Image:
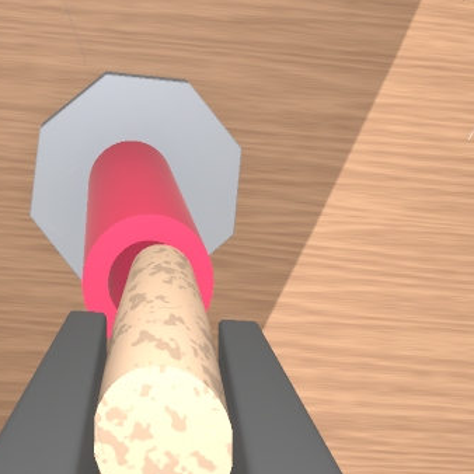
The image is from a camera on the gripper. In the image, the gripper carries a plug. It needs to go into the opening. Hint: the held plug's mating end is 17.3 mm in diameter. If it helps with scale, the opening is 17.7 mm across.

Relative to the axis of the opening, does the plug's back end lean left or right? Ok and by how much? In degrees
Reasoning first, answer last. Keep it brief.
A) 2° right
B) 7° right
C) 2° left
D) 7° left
Tip at (161, 278)
30 mm back along its center line: (162, 391)
If it were straight, that would be at (189, 397)
The difference has a component of 25.5 px left
At about 6.8 px/mm, that's 25.5 / 6.8 = 3.8 mm
Its back end leans asin(3.8 / 30) = 7° that way, so its tip points right
Answer: D
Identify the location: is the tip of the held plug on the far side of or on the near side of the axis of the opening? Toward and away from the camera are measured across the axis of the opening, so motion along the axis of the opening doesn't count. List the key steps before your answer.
Tip at (161, 278), opening at (148, 281)
Gap along the axis ≈ 2.7 mm
Pushed straight in, it lands at (160, 270)
Its miss has a component of 8.1 px to the near side
Scale that way ≈ 4.7 px/mm
Offset = 8.1 / 4.7 = 1.7 mm
Answer: near side
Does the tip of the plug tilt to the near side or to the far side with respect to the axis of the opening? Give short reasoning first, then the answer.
If it were straight, the plug would be seen about 30° from end-on
It's seen about 28° from end-on
Its back end leans 30 - 28 = 2° to the near side, so its tip points to the far side
Answer: far side
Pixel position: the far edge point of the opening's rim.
(156, 322)
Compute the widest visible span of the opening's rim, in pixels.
84
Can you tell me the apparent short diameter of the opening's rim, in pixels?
80
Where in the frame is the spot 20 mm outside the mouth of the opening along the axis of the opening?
(160, 350)
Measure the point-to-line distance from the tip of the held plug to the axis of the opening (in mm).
3.5
